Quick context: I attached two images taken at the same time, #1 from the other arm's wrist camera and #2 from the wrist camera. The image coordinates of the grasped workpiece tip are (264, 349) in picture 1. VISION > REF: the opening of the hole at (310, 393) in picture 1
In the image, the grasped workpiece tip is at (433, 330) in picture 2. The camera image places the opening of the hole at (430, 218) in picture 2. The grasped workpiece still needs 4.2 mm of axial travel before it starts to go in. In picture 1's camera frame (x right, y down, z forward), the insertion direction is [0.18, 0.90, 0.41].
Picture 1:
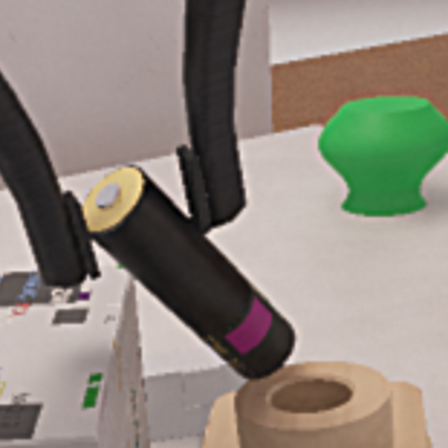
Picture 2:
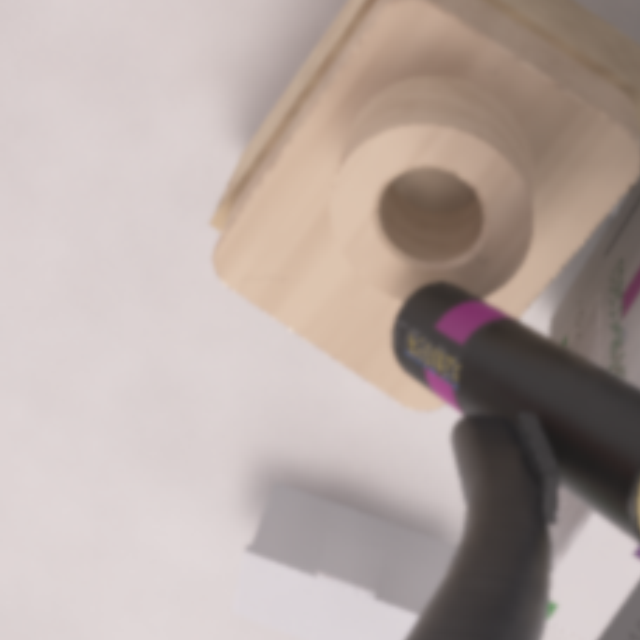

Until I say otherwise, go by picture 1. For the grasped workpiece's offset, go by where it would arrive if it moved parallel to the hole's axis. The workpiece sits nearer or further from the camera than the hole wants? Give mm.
Further, 13.3 mm.

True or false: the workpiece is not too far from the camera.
False

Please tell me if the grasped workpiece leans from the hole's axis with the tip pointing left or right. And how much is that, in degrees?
Right, 26°

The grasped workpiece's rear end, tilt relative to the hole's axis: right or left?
Left

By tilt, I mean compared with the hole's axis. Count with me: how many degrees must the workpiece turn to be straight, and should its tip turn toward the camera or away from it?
29 degrees, toward the camera.

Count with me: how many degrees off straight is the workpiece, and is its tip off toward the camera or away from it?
29 degrees, away from the camera.
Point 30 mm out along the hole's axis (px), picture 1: (294, 238)
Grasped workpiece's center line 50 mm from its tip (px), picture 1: (111, 198)
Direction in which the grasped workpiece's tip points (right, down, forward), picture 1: [0.61, 0.47, 0.63]
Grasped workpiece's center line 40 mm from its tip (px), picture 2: (623, 452)
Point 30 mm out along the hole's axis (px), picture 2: (411, 341)
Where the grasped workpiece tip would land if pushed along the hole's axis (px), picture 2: (435, 313)
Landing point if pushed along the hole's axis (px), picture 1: (267, 368)
